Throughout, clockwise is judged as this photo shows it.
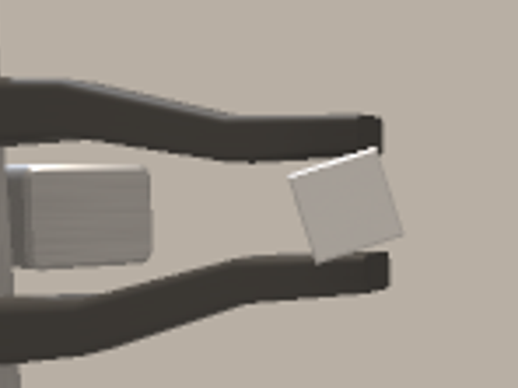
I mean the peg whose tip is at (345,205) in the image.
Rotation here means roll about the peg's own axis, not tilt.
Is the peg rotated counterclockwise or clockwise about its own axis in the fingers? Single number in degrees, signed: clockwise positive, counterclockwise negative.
-15

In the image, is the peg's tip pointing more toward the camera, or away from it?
toward

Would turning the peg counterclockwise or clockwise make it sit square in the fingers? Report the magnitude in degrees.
15° clockwise
